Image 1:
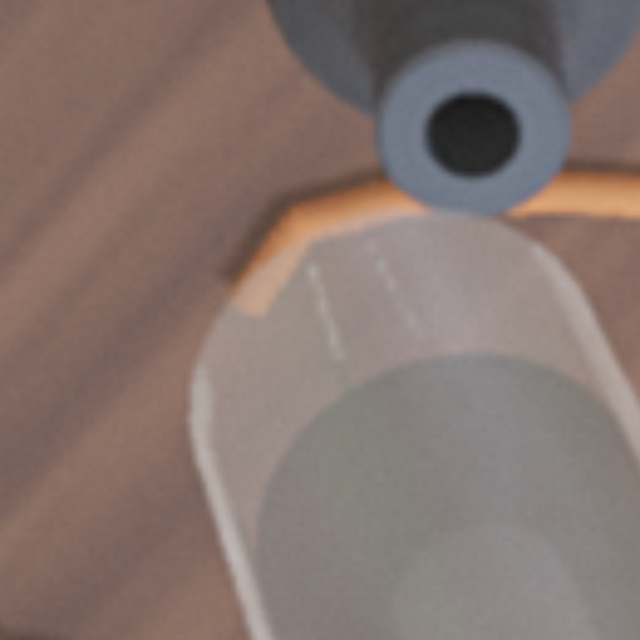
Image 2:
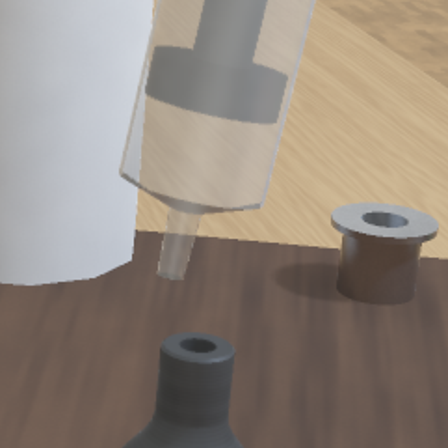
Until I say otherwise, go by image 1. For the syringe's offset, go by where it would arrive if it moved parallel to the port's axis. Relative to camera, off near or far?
Far
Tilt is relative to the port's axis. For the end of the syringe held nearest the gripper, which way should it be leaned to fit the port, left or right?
left
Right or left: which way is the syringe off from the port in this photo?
It's off to the left.
